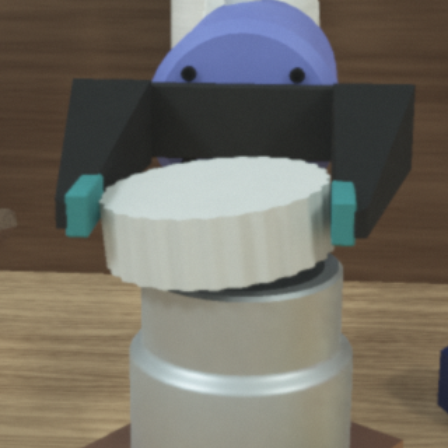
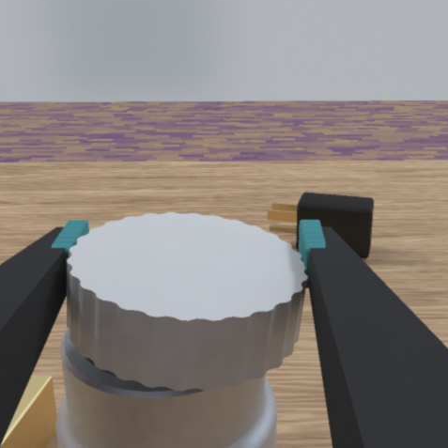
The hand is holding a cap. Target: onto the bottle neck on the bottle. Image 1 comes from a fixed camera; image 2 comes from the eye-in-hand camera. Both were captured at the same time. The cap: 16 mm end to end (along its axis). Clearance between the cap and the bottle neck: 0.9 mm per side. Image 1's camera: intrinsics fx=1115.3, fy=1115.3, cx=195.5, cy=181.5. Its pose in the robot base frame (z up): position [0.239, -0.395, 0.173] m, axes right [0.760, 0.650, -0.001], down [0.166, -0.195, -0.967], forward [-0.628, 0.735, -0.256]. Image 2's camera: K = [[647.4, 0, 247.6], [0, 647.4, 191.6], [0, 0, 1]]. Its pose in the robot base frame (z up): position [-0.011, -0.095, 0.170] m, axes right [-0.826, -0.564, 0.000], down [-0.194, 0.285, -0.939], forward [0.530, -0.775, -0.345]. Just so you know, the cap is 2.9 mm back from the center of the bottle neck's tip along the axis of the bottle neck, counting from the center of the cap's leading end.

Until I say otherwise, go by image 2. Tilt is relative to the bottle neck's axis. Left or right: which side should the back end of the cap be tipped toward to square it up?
Left
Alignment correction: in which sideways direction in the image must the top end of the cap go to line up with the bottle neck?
Left
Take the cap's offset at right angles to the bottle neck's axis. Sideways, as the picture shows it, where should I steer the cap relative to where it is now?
Further left
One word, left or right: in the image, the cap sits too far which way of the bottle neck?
right
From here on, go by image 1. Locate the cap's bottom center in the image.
(220, 250)
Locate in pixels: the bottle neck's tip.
(241, 262)
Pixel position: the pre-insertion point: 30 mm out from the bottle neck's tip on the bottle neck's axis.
(242, 140)
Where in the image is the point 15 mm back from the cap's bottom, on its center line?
(214, 190)
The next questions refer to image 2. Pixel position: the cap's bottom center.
(185, 318)
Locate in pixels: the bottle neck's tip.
(164, 330)
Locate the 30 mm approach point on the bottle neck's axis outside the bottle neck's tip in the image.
(158, 214)
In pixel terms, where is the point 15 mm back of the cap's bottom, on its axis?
(189, 262)
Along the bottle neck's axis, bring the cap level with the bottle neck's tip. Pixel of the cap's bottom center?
(185, 329)
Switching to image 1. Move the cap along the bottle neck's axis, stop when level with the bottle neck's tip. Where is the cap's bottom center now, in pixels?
(220, 262)
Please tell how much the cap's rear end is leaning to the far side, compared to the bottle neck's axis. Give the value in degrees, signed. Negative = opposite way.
0
